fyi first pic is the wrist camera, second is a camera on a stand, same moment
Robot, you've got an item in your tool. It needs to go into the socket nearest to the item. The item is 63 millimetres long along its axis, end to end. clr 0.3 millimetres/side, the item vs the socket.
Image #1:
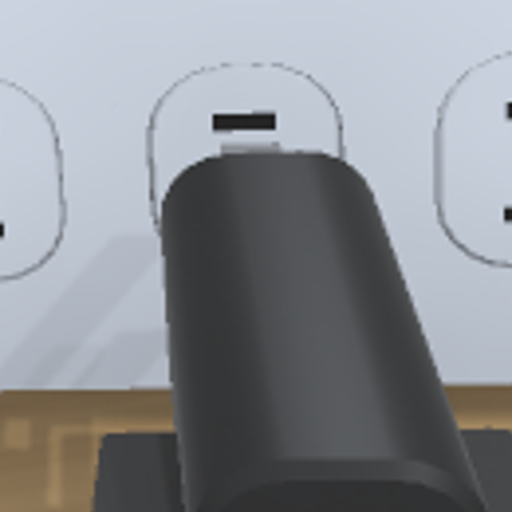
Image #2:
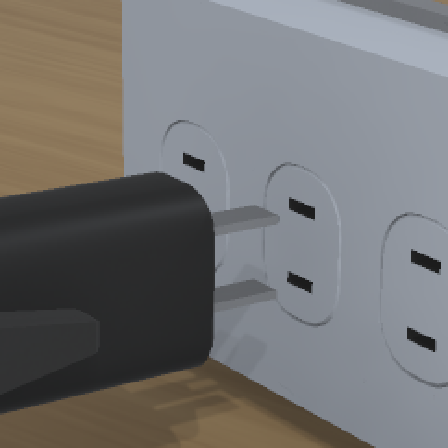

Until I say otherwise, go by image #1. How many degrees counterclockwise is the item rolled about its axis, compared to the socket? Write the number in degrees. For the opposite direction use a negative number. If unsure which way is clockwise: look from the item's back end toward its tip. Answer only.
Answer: 0.0

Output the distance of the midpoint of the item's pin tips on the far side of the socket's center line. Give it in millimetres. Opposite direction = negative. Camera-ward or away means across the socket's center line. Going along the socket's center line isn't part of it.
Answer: 0

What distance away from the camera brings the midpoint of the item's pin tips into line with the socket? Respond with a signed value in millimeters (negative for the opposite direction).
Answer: 0

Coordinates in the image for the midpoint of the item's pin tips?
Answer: [251, 200]

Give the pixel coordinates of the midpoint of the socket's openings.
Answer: [245, 172]

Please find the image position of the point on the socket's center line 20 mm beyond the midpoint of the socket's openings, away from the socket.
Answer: [265, 267]

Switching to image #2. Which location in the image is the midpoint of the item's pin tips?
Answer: [267, 251]

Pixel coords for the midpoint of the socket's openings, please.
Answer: [300, 245]

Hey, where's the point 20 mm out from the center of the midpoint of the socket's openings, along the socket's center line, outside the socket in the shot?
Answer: [198, 266]

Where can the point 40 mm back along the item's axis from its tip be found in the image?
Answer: [48, 295]

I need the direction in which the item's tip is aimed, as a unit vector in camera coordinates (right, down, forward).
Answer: [0.76, -0.22, 0.61]

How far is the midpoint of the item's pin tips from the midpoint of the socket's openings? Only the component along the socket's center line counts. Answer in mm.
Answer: 7 mm

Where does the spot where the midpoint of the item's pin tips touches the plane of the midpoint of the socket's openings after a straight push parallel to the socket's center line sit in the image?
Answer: [300, 244]

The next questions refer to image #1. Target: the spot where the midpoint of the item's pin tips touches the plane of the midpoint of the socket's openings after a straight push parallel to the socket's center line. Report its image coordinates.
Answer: [245, 171]
